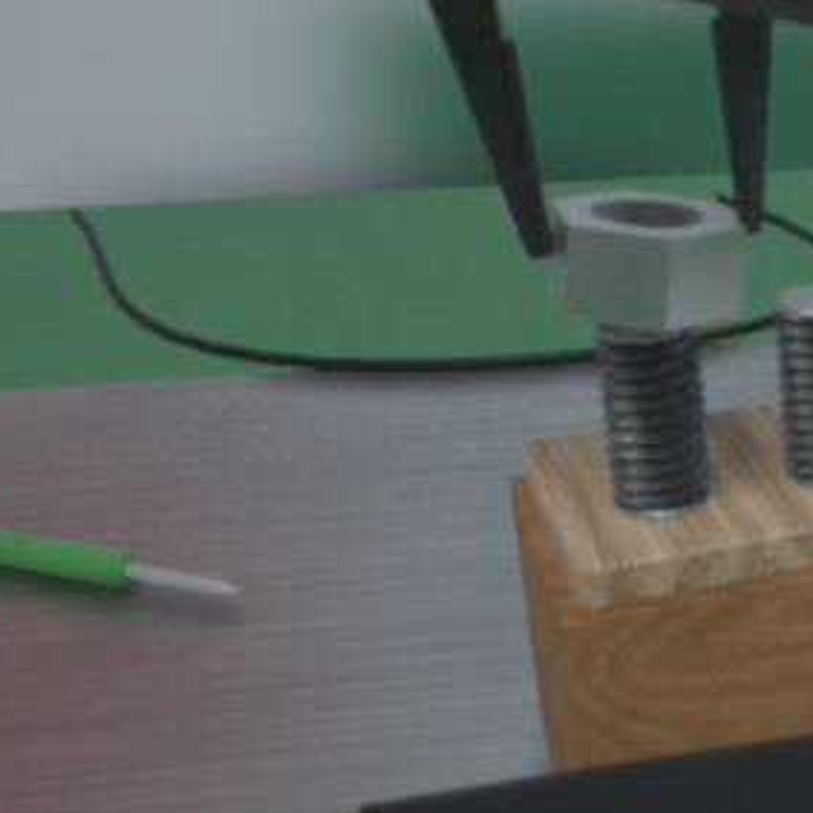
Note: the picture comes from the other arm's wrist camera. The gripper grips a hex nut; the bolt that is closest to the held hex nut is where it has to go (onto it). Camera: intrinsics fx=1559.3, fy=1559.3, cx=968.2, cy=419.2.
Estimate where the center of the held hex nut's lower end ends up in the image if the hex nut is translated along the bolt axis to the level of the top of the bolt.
(645, 320)
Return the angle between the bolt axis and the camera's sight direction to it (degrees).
73°
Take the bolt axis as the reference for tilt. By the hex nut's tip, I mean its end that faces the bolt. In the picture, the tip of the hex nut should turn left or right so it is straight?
right
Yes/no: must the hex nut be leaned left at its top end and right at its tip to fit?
yes
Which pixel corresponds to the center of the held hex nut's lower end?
(644, 302)
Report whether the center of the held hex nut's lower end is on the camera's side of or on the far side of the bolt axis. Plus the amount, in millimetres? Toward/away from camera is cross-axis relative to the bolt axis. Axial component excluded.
0 mm
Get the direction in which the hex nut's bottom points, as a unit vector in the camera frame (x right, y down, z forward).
[-0.12, 0.93, 0.34]
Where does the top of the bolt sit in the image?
(645, 320)
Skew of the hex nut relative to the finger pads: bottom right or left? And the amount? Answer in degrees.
Left, 11°
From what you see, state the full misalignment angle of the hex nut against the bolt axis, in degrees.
8°
